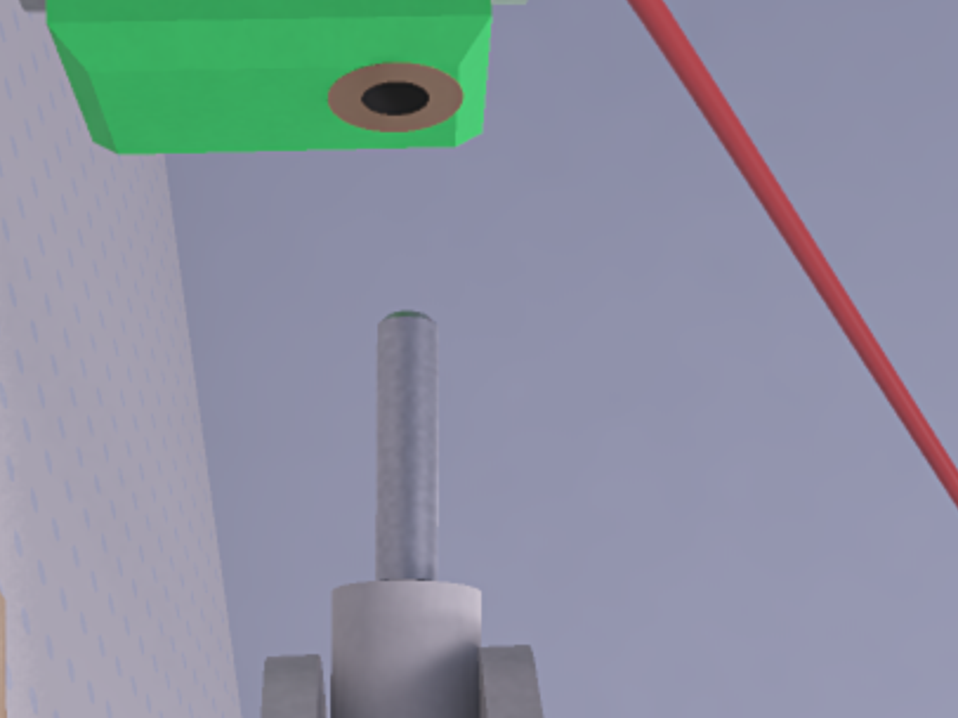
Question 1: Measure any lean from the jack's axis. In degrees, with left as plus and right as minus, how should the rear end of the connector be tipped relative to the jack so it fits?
-3.0°
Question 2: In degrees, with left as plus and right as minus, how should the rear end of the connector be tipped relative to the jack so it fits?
-3.0°
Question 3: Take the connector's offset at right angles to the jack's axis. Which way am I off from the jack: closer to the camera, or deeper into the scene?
Closer to the camera.
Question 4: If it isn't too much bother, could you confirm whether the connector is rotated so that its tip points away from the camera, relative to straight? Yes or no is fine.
No
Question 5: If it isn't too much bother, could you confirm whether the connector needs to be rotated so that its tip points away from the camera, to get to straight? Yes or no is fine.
Yes
